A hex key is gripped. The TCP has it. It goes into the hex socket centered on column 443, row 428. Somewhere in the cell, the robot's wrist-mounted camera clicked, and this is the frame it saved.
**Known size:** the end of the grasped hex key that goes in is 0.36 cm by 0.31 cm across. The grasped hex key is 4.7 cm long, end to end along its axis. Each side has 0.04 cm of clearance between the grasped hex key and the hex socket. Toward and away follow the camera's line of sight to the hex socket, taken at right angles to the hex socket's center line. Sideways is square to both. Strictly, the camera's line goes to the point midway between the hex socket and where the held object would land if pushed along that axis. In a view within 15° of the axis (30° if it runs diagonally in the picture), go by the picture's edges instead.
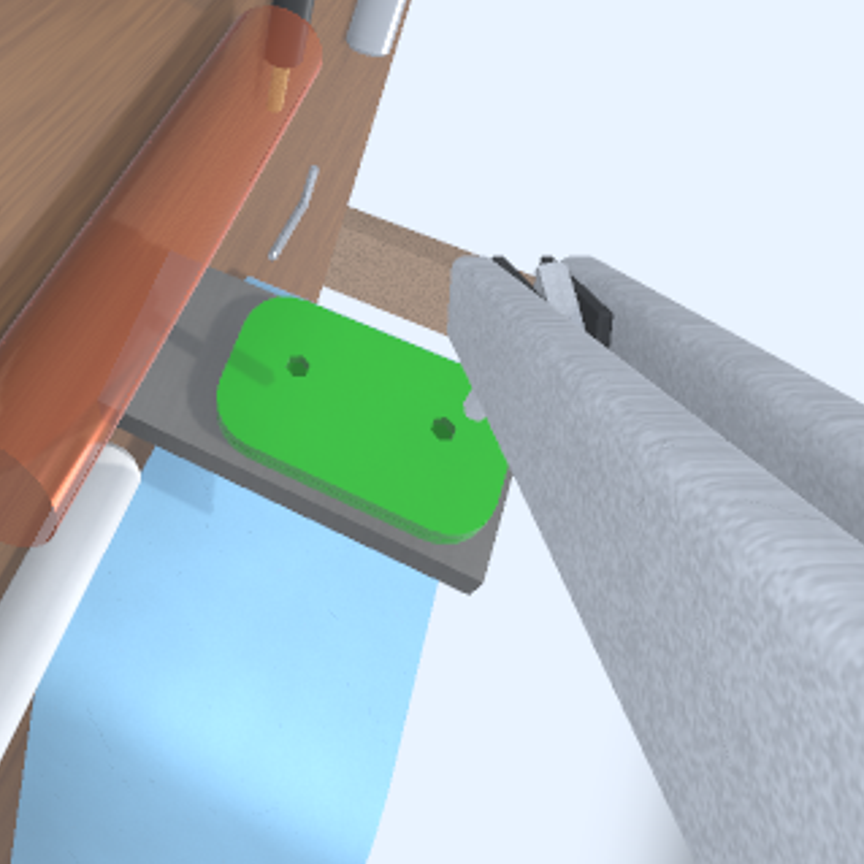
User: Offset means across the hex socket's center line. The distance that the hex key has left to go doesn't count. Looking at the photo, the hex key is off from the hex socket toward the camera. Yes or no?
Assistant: Yes
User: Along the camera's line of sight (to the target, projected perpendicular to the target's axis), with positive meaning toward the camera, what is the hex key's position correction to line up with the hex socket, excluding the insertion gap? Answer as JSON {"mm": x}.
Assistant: {"mm": -9}
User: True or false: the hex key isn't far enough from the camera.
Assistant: True
